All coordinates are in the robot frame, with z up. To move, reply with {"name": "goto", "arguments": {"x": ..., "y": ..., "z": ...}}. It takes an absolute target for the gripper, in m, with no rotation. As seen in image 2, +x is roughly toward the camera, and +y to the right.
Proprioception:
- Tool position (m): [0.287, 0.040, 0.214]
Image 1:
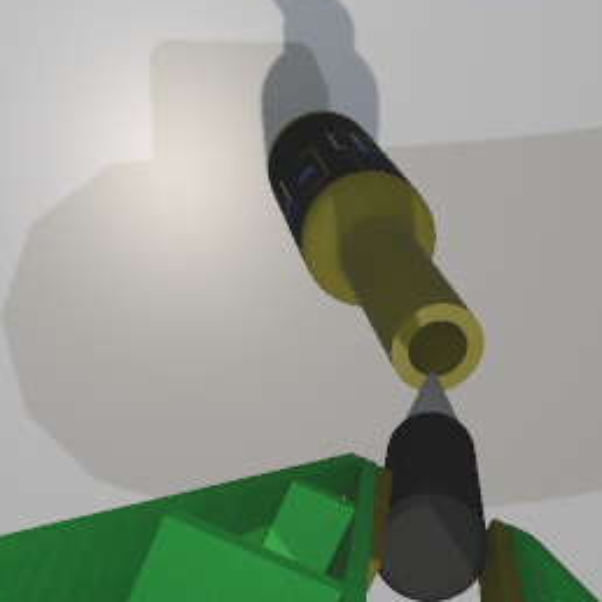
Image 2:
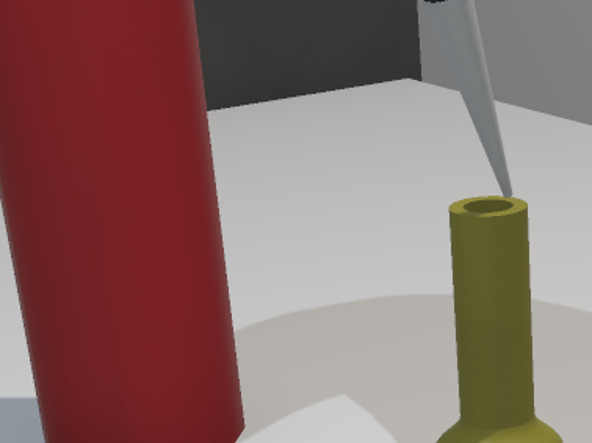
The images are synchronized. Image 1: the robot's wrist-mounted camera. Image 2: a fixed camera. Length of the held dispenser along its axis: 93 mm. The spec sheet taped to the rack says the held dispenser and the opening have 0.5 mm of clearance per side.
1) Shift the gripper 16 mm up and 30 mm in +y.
{"name": "goto", "arguments": {"x": 0.287, "y": 0.070, "z": 0.230}}
